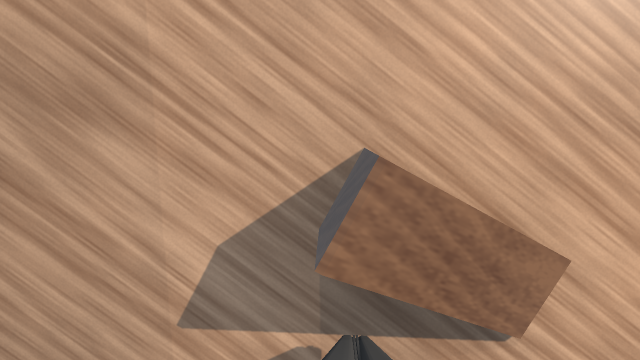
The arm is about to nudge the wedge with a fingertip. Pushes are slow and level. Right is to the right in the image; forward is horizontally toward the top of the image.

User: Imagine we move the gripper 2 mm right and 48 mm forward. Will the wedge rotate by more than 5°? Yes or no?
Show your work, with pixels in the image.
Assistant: The push goes from [354, 352] to [362, 192].
In the image, it goes mostly up.
The center of mass is at [423, 239].
The push's line passes left of the center of mass.
Pushing up, left of the center of mass, turns it clockwise.
Answer: Yes
